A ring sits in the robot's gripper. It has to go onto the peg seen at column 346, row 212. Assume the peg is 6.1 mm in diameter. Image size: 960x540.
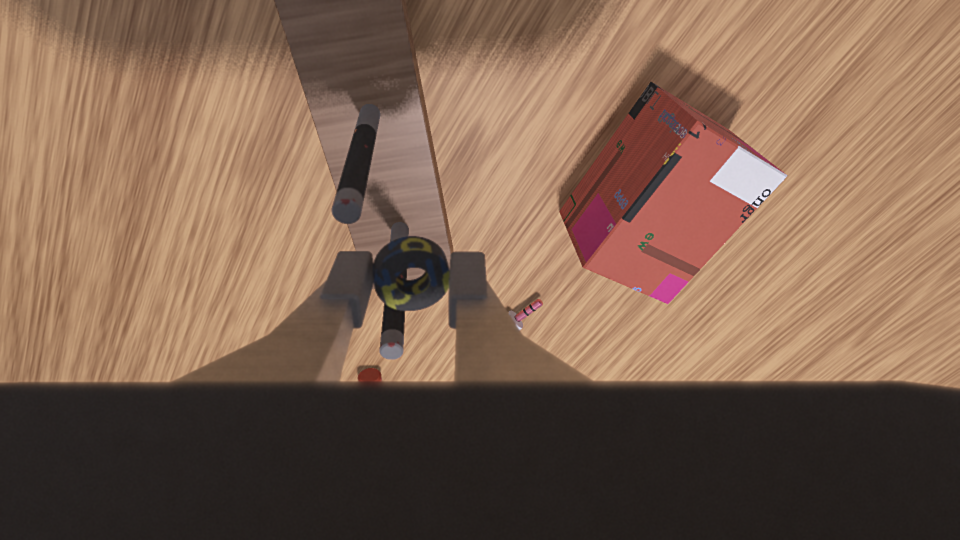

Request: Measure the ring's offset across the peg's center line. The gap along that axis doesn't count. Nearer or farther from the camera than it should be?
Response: farther
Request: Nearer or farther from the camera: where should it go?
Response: nearer
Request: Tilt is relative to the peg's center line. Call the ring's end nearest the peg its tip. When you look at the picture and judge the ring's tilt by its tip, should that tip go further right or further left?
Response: The tip should go further right.
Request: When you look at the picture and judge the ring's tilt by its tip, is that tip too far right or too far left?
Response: The tip is too far left.
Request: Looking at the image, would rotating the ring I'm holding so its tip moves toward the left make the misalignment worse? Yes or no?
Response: Yes
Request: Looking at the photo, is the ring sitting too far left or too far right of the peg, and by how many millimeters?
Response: Too far right, 15 mm
